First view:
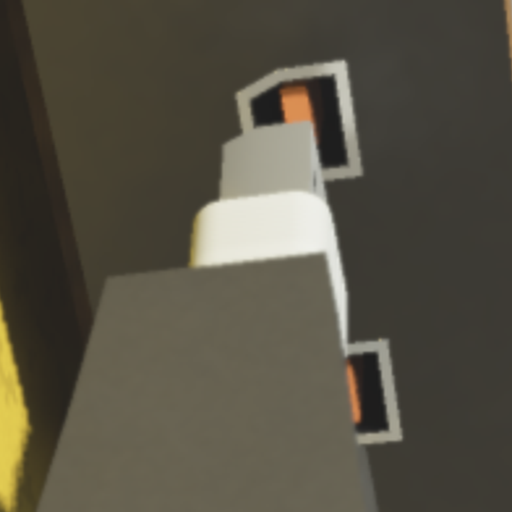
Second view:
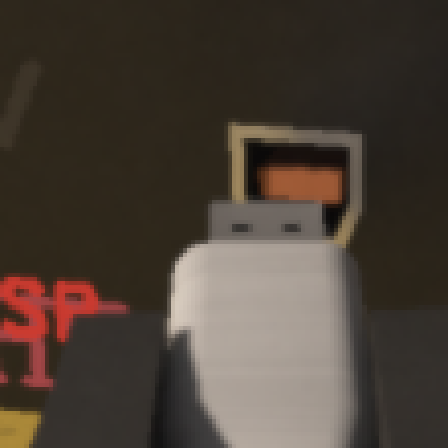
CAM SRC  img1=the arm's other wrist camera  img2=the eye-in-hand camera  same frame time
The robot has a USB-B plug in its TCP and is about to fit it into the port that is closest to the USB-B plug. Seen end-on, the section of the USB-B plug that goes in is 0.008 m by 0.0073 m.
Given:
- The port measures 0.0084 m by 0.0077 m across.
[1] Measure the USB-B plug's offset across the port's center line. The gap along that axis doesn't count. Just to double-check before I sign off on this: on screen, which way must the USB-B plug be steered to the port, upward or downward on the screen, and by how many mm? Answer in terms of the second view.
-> Upward, 1.3 mm
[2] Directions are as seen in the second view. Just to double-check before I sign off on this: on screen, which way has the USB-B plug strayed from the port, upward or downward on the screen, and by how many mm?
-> Downward, 1.3 mm
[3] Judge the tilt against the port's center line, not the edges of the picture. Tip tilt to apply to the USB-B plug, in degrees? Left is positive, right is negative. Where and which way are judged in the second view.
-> -16°
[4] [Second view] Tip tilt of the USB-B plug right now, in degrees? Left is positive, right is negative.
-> +16°
